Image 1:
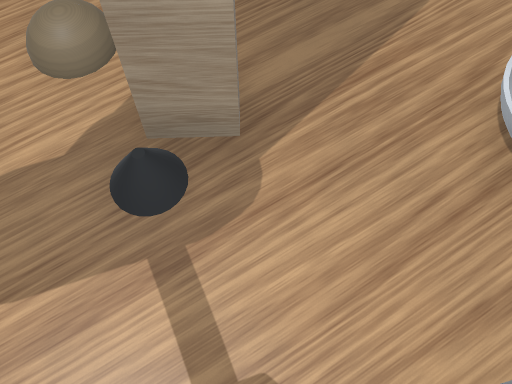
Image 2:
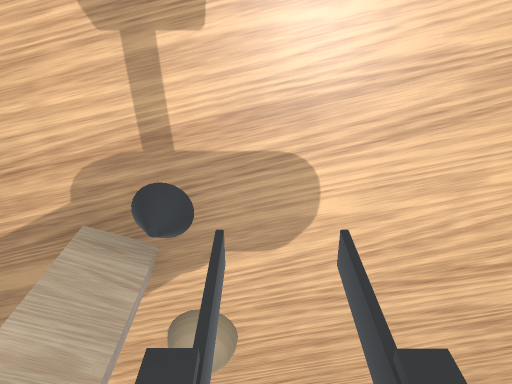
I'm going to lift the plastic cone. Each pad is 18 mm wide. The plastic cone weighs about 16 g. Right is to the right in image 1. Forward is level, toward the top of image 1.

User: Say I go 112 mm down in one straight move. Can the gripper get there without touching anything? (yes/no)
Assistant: no
